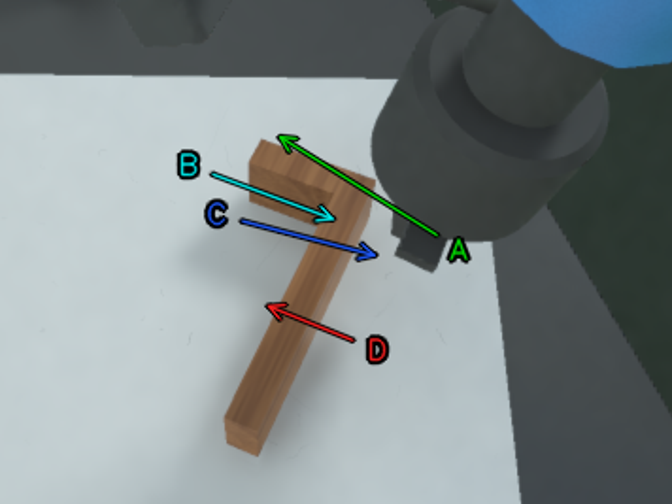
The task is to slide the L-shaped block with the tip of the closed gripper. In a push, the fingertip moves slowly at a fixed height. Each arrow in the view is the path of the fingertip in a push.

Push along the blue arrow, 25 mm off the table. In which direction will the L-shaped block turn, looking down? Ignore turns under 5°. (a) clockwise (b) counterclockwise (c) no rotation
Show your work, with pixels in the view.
The push goes from (242, 221) to (374, 255).
In the view, it goes mostly right.
The center of mass is at (301, 276). Projected to the push's height, it's at (302, 267).
The push's line passes above the center of mass.
Pushing right, above the center of mass, turns it clockwise.
Answer: a
